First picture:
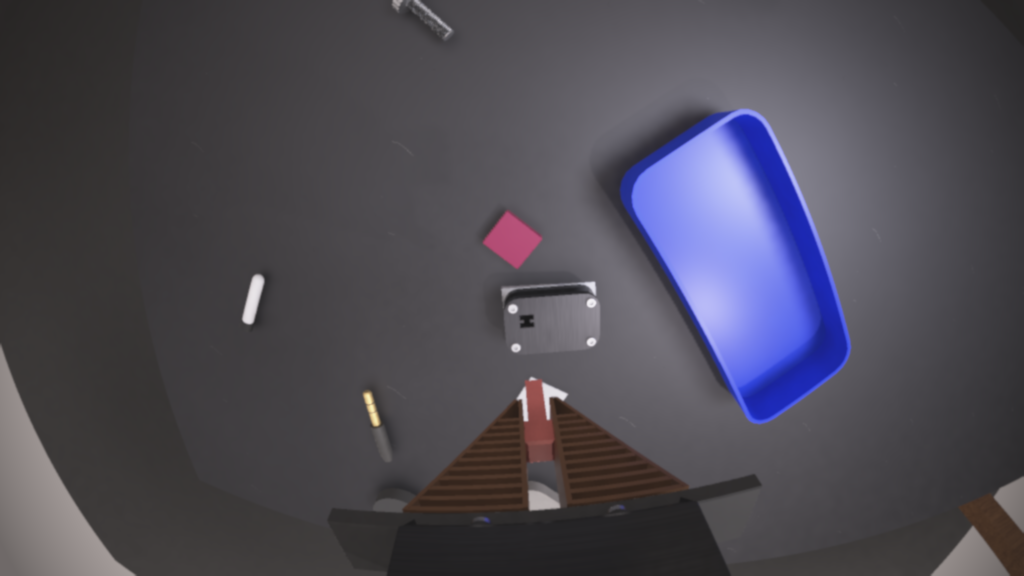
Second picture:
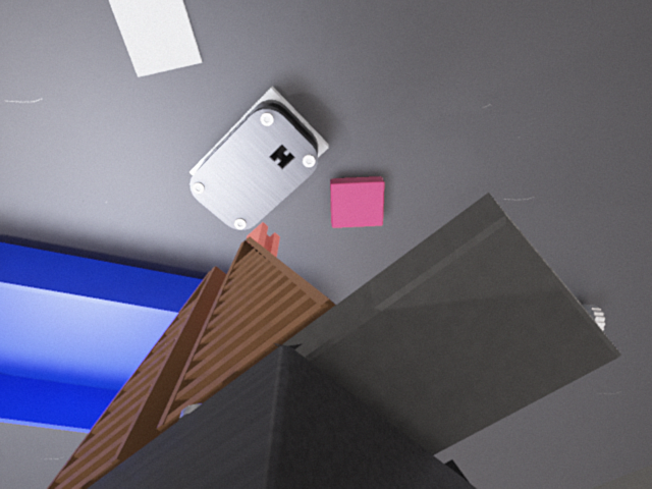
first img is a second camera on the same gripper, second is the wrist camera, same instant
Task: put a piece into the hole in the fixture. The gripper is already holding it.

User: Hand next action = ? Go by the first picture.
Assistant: It's lined up and straight, so push it straight in.
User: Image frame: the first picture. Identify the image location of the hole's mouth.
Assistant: [526, 321]
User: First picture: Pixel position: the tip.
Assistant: [533, 387]
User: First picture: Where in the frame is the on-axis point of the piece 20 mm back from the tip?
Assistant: [536, 414]
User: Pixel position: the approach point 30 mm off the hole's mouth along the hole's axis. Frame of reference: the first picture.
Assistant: [529, 344]
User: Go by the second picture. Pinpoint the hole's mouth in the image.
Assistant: [282, 157]
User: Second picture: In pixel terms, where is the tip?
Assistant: [263, 236]
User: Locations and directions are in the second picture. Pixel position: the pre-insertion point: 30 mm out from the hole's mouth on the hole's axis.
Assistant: [275, 184]
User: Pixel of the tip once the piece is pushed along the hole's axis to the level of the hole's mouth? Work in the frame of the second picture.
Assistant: [282, 156]
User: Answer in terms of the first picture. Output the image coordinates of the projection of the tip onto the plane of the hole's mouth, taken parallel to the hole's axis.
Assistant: [526, 321]
